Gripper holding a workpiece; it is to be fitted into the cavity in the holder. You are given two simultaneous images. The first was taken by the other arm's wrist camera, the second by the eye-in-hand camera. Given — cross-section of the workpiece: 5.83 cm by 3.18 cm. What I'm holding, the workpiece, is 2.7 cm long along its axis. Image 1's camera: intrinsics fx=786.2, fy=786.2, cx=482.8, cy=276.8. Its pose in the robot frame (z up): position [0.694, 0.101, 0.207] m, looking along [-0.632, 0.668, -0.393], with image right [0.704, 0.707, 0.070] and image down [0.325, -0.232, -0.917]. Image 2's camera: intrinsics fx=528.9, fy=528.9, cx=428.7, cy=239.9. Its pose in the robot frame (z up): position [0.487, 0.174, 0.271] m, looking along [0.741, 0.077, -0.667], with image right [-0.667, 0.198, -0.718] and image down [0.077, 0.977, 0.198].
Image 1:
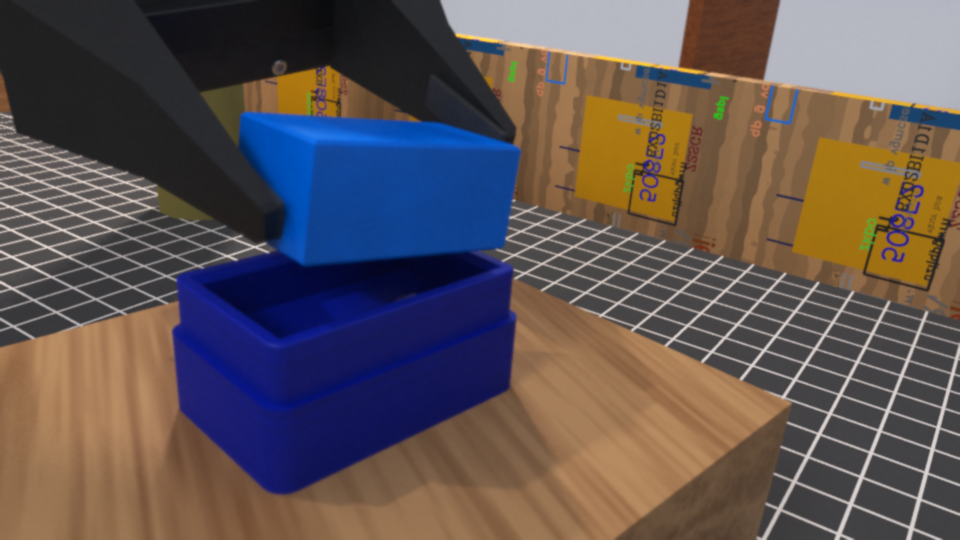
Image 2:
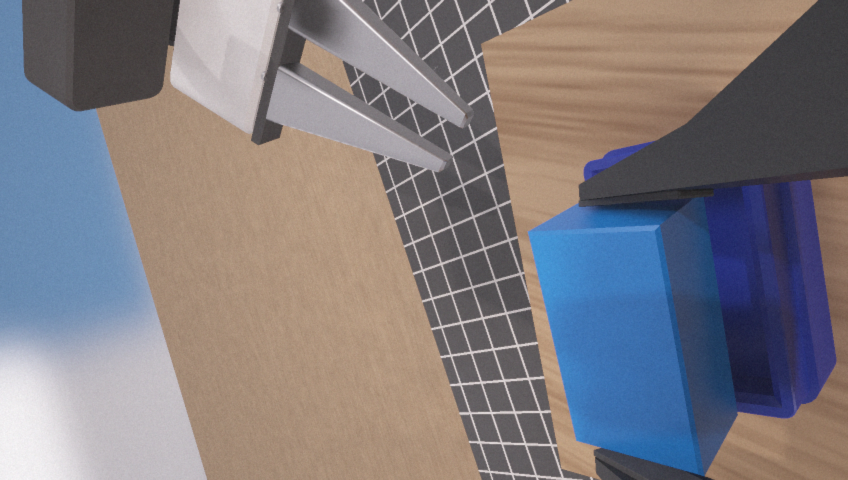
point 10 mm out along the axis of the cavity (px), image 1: [353, 233]
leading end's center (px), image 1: [374, 238]
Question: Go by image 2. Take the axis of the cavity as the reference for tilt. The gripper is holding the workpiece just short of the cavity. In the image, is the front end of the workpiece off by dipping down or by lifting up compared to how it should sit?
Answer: up
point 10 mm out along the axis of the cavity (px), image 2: [662, 289]
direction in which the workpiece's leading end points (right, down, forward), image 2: [0.68, -0.33, 0.66]
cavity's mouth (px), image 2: [678, 279]
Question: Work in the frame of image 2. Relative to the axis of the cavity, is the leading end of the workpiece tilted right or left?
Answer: left
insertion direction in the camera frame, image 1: [-0.07, 0.92, 0.39]
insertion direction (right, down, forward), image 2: [0.72, -0.20, 0.67]
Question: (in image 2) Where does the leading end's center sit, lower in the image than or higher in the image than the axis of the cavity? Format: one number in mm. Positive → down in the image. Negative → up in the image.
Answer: 4.8
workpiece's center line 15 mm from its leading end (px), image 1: [382, 178]
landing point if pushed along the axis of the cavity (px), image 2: [670, 294]
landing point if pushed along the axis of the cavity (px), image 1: [374, 271]
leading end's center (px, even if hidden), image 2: [656, 303]
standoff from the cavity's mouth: 8.8 mm
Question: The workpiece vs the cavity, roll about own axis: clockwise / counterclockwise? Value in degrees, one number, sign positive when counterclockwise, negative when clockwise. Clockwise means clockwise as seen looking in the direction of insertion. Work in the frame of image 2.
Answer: -3.0
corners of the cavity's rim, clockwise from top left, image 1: [200, 277], [404, 227], [492, 266], [282, 332]
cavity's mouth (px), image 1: [353, 271]
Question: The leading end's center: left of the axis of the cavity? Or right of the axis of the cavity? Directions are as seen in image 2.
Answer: left
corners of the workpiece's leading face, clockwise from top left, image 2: [583, 204], [700, 194], [734, 409], [621, 388]
